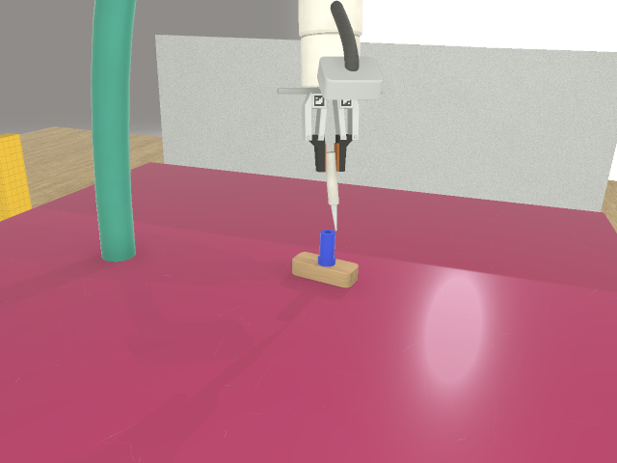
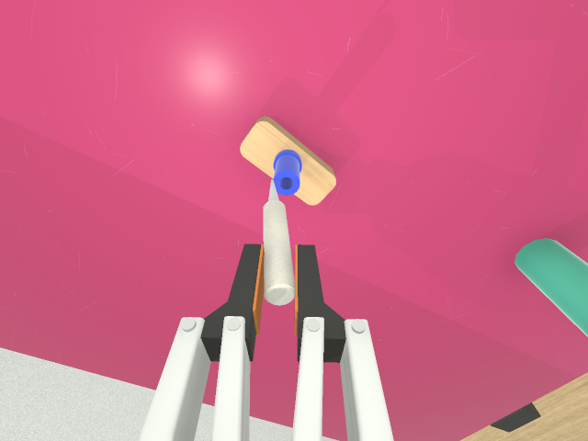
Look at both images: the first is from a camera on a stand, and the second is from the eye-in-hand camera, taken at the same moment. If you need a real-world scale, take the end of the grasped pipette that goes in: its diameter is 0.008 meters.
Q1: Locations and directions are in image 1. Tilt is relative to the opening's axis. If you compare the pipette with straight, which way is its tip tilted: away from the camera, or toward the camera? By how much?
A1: Toward the camera, 4.2 degrees
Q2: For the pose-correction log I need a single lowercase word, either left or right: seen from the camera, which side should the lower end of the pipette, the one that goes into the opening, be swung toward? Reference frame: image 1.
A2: left
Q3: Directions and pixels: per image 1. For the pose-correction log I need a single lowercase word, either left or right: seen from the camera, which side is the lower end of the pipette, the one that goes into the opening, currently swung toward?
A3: right
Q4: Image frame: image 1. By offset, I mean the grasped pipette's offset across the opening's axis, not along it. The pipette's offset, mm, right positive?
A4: 10 mm
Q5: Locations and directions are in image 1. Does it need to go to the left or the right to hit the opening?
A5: left
